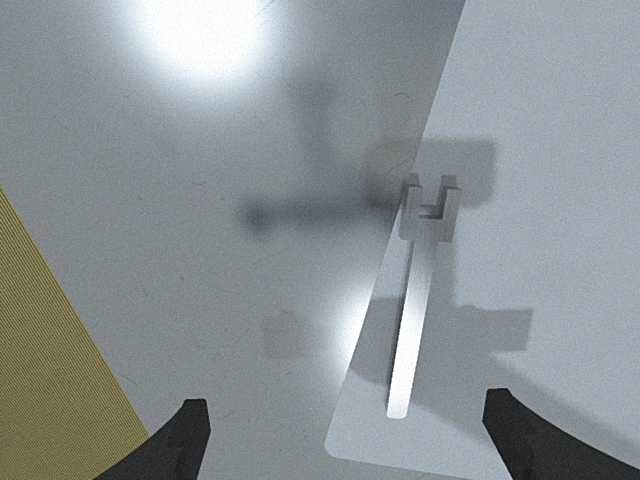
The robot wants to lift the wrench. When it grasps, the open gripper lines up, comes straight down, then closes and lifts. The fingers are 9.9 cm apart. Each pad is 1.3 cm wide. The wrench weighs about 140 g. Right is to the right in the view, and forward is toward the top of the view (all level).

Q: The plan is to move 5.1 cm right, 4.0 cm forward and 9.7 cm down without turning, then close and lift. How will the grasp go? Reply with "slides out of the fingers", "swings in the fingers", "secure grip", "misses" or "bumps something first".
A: secure grip

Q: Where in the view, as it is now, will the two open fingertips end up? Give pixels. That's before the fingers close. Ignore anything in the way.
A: [336, 224] and [512, 218]

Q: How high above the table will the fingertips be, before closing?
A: 0.5 cm

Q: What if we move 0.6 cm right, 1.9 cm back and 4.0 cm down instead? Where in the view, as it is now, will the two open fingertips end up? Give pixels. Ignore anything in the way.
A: [246, 382] and [456, 374]

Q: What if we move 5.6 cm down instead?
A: [236, 327] and [436, 321]
